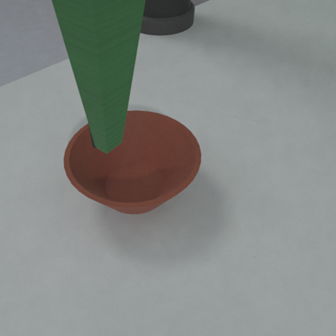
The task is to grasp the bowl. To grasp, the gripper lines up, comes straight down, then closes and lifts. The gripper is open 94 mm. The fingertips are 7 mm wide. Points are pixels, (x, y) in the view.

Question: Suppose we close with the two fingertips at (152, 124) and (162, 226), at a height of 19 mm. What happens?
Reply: It's held firmly, and lifts cleanly.
